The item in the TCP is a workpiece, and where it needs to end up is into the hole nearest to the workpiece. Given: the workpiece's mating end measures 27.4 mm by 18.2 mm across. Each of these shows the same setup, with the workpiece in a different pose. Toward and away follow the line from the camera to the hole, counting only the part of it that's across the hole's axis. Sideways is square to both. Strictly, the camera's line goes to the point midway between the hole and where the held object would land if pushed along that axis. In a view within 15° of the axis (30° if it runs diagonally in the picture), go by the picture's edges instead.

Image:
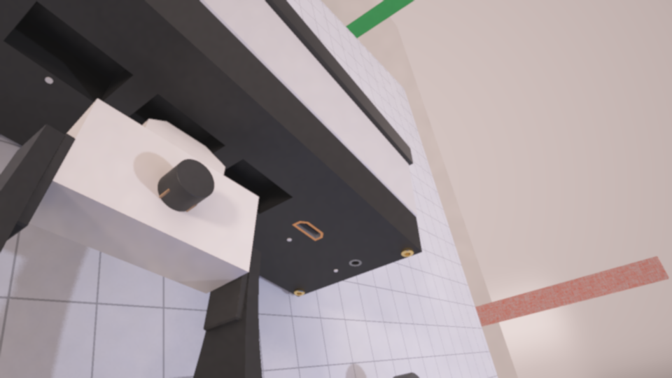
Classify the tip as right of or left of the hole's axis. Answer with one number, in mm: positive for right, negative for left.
1.5

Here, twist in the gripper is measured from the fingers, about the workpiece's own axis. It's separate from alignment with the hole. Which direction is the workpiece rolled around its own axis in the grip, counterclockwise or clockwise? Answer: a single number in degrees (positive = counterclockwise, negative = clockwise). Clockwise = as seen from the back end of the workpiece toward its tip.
5

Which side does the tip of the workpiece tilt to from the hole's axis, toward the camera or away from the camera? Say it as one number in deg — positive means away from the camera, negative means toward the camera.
0

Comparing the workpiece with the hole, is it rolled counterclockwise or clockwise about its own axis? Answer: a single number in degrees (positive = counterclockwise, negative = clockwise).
5
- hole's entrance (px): [175, 133]
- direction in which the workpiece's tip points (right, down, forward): [-0.02, -0.77, 0.64]

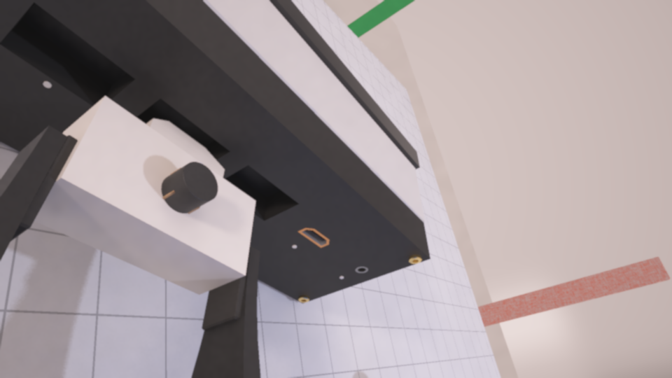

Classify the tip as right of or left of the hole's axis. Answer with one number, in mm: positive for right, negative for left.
0.0

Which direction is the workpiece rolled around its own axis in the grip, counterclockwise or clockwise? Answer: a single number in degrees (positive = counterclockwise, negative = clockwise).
0

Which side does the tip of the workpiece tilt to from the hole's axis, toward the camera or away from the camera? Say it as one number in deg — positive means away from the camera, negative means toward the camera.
0

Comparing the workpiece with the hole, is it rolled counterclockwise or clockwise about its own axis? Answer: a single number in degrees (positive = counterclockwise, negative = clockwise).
0
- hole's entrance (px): [178, 139]
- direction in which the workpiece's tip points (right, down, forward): [-0.02, -0.77, 0.64]
